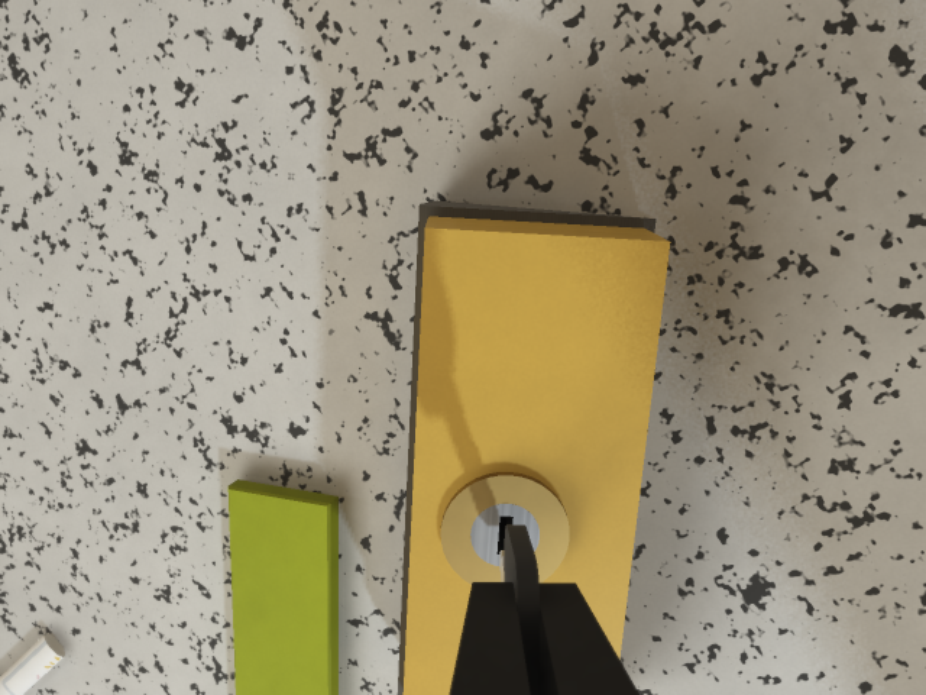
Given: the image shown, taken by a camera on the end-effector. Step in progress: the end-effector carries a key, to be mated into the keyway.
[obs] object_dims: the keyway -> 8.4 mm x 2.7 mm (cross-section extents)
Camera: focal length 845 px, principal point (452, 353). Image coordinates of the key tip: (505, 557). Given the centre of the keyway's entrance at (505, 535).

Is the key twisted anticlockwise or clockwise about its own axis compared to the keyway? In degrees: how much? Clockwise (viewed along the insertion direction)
Anticlockwise, 3 deg
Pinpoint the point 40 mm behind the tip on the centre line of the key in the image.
(524, 648)
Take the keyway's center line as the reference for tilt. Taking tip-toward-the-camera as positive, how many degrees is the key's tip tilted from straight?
-9 degrees
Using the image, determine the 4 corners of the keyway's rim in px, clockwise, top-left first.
(500, 515), (513, 516), (510, 554), (497, 554)
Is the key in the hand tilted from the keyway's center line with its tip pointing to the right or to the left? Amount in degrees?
Left, 2 deg
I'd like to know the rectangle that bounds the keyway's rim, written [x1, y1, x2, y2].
[497, 515, 513, 554]
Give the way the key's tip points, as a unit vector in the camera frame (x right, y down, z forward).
[-0.01, -0.09, 1.00]
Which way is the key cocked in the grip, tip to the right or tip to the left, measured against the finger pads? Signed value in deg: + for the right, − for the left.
-1
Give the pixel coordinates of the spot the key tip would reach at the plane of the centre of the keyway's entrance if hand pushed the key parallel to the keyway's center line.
(504, 546)
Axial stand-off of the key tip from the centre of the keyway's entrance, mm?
4.6 mm
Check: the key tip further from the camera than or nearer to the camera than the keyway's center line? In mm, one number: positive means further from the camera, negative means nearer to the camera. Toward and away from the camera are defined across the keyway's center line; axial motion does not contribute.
2.4
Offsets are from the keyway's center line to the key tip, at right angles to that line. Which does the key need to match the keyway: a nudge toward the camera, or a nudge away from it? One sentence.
It needs a nudge toward the camera.
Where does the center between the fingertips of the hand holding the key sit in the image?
(522, 623)
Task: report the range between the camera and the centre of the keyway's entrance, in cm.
17.3 cm
